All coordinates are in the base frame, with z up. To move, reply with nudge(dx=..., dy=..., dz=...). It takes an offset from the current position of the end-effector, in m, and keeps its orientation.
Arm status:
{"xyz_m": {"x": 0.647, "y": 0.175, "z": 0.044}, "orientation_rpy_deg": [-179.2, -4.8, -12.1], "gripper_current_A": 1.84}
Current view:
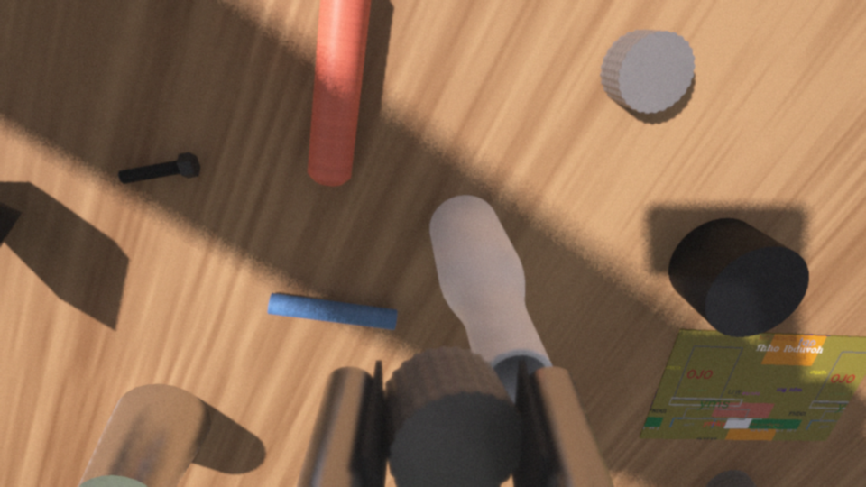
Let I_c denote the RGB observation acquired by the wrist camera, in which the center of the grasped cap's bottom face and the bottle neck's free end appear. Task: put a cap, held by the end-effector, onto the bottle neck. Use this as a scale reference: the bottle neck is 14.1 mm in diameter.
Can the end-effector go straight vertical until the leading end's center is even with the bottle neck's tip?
nudge(dx=0.000, dy=0.000, dz=-0.008)

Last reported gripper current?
1.84 A

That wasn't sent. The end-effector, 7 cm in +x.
nudge(dx=0.070, dy=0.000, dz=0.000)
